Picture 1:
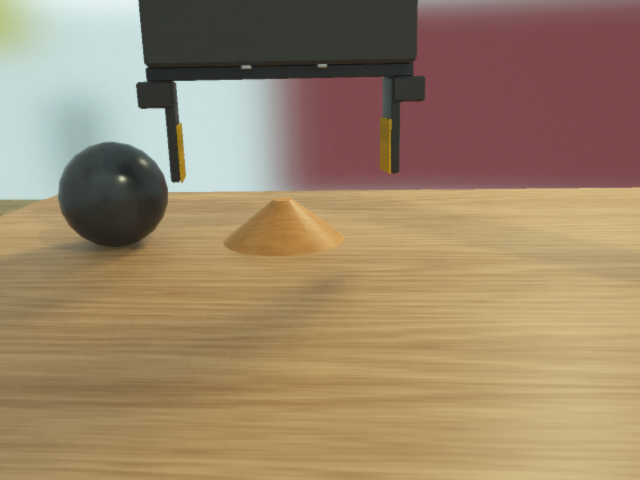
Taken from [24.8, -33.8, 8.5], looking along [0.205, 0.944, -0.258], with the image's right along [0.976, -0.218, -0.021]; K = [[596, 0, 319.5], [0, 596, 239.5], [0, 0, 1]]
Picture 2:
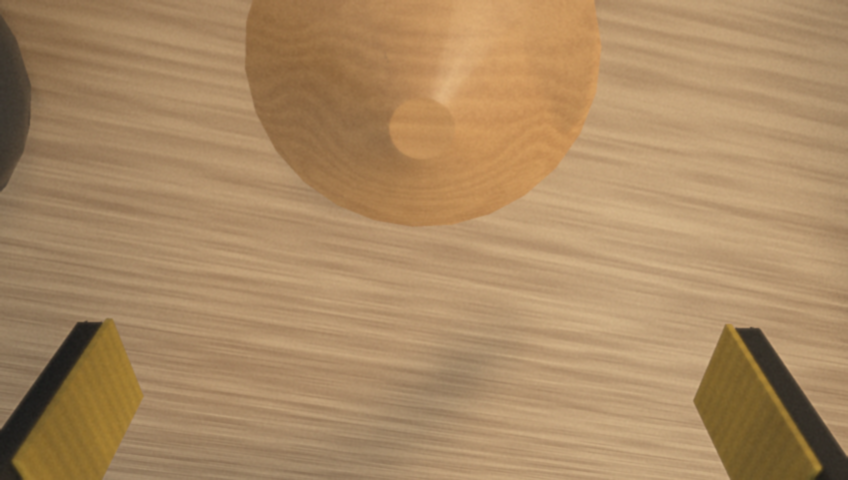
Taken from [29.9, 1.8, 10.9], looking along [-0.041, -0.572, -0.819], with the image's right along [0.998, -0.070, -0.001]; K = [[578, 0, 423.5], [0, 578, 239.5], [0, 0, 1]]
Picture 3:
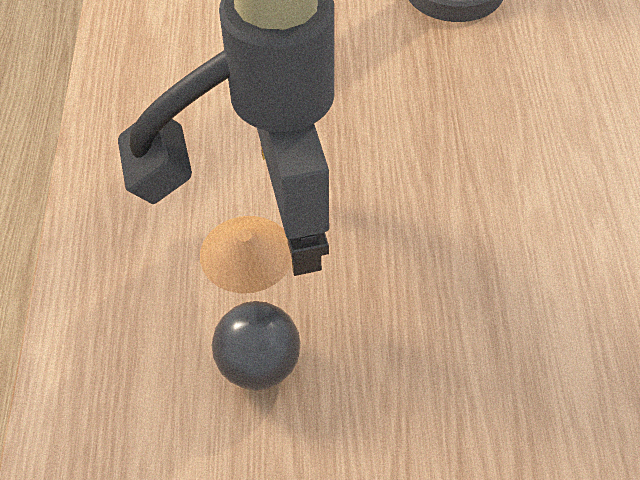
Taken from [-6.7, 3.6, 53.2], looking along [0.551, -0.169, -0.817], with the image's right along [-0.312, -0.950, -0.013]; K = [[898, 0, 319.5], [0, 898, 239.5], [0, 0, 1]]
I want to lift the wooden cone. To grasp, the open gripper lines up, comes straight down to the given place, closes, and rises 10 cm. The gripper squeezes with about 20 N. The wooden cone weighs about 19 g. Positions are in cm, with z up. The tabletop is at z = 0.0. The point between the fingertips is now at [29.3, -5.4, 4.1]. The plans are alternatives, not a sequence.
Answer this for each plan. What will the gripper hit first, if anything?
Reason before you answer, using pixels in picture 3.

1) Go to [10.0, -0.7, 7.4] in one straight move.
Path of the gripper's tip: [290, 210] to [310, 472]
Height above the table: 4.1 cm to 7.4 cm
Nothing is in the way.
Answer: Nothing

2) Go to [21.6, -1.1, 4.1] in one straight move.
Path of the gripper's tip: [290, 210] to [261, 320]
Height above the table: 4.1 cm to 4.1 cm
After 2.8 cm, a finger hits the ball at [285, 313].
Answer: The ball

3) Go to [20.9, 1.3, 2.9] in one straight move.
Path of the gripper's tip: [290, 210] to [228, 349]
Height above the table: 4.1 cm to 2.9 cm
After 2.5 cm, a finger hits the ball at [280, 308].
Answer: The ball

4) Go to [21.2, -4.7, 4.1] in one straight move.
Path of the gripper's tip: [290, 210] to [317, 309]
Height above the table: 4.1 cm to 4.1 cm
Nothing is in the way.
Answer: Nothing

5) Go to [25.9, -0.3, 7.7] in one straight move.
Path of the gripper's tip: [290, 210] to [226, 238]
Height above the table: 4.1 cm to 7.7 cm
Nothing is in the way.
Answer: Nothing
